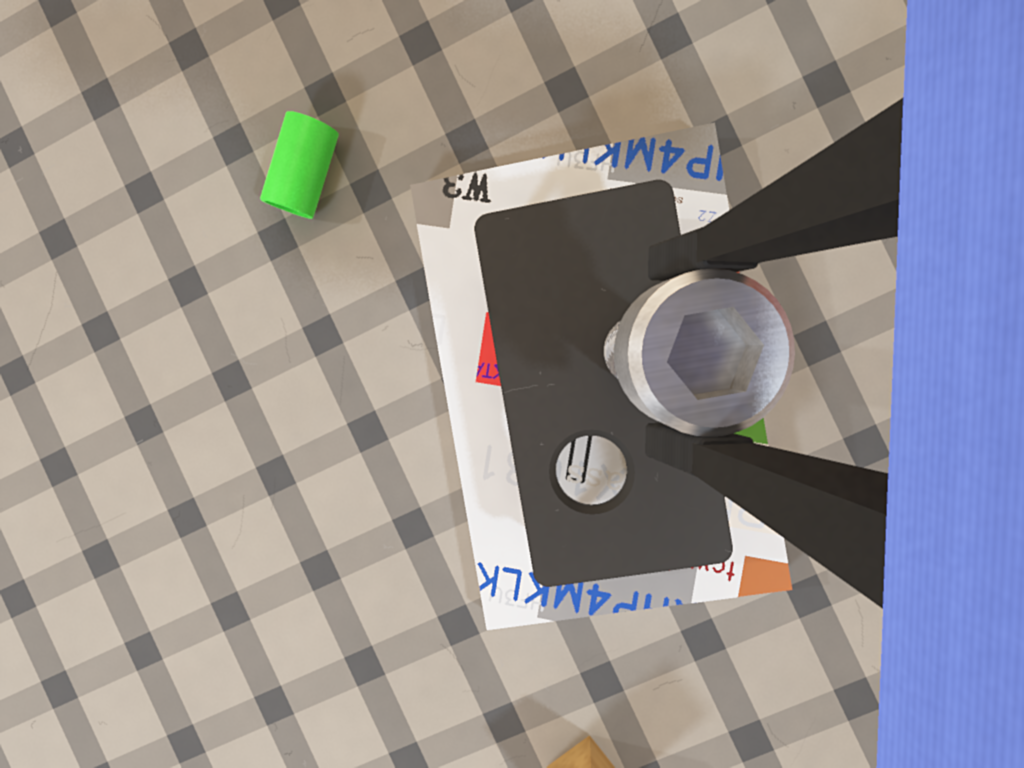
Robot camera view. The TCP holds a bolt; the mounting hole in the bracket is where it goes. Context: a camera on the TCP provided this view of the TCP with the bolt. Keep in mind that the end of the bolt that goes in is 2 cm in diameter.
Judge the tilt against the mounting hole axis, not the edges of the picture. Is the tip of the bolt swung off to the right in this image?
No.
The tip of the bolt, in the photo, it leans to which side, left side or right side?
left
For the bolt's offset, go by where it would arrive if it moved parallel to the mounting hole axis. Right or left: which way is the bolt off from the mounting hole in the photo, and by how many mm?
Right, 12.6 mm
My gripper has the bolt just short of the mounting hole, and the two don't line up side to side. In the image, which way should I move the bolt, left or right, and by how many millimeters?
Left, 12.6 mm
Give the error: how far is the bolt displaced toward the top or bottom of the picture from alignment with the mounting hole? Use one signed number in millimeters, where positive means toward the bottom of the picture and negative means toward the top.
-35.3 mm
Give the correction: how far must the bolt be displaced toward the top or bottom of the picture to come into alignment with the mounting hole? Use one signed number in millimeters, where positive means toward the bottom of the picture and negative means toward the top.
+35.3 mm
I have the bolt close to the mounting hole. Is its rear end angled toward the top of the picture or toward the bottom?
Bottom
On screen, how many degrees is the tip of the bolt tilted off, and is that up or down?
2°, up
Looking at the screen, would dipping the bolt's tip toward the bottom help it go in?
Yes
